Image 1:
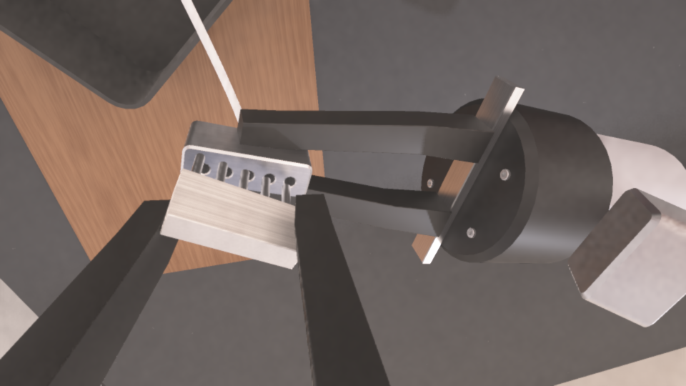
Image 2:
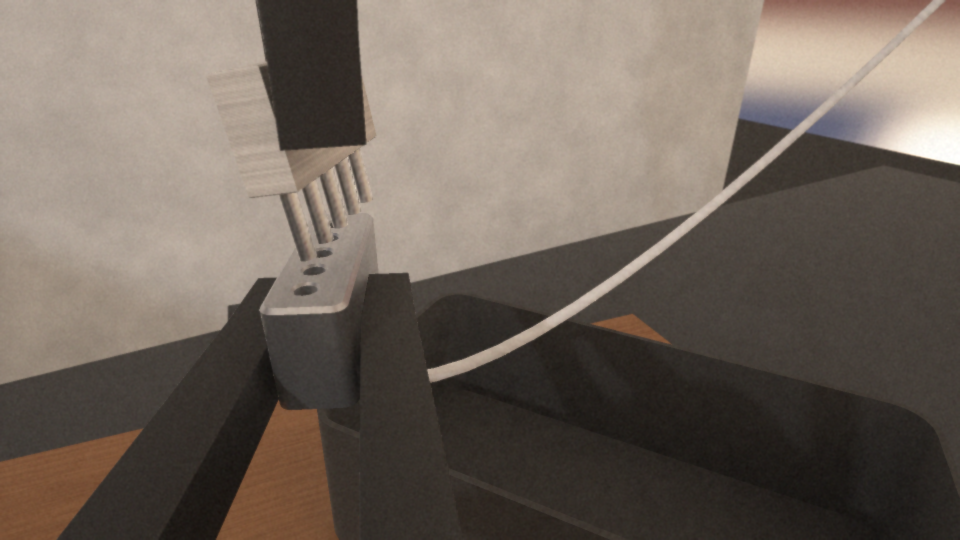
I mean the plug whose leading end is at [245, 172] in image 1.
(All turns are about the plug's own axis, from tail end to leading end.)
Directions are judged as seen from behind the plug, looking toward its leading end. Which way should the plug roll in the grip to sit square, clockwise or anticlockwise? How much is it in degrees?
Anticlockwise, 29 degrees

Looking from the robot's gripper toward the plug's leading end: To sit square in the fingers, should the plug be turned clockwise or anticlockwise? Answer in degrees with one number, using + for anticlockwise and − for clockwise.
29

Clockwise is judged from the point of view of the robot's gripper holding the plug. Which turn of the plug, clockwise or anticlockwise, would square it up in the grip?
Anticlockwise

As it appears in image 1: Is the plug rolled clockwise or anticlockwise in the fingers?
Clockwise
